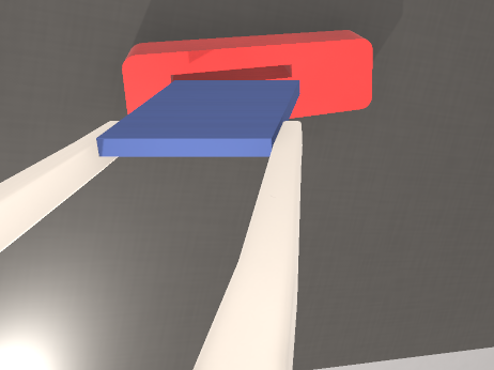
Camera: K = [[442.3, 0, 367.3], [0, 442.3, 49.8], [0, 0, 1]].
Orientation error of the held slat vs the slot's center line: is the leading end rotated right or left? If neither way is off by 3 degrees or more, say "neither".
Right

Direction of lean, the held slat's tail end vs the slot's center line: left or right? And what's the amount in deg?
Left, 21 degrees

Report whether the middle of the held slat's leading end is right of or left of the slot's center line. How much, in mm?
0 mm

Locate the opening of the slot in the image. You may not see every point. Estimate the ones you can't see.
[234, 76]

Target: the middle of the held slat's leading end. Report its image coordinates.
[238, 86]

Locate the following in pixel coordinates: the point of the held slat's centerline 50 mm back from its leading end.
[198, 132]

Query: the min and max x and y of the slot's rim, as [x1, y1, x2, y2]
[170, 64, 292, 89]

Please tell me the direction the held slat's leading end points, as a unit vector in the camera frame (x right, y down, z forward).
[0.00, -0.25, 0.97]

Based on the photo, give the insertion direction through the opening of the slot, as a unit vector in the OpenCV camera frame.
[-0.36, -0.23, 0.90]

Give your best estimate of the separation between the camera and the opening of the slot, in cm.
23.1 cm

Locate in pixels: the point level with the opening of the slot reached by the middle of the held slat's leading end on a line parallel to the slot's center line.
[234, 76]
